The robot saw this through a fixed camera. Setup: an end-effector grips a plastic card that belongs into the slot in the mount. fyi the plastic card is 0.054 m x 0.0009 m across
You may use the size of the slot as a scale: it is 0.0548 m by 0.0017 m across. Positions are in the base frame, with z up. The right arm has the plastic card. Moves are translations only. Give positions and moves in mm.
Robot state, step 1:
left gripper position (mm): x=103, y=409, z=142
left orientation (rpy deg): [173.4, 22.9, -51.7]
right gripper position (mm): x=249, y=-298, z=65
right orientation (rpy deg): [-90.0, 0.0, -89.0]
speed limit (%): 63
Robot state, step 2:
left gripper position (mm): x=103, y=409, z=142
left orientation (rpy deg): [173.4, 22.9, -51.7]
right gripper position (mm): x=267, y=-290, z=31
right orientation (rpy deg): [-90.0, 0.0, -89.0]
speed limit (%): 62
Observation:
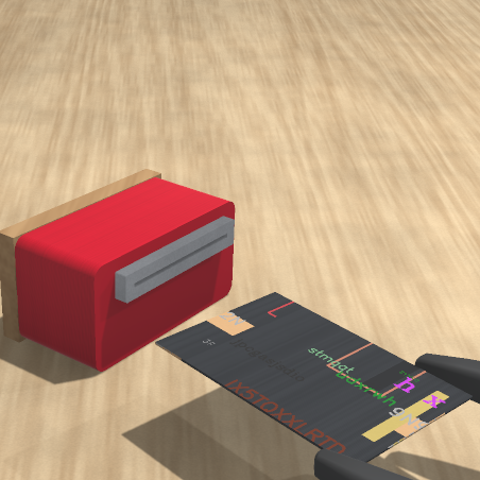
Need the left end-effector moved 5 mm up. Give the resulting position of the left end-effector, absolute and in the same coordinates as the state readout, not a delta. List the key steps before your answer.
Now at x=103, y=409, z=142
Move by x=0, y=0, z=5
x: 103 + 0 = 103
y: 409 + 0 = 409
z: 142 + 5 = 147
So: x=103, y=409, z=147
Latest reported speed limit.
62%
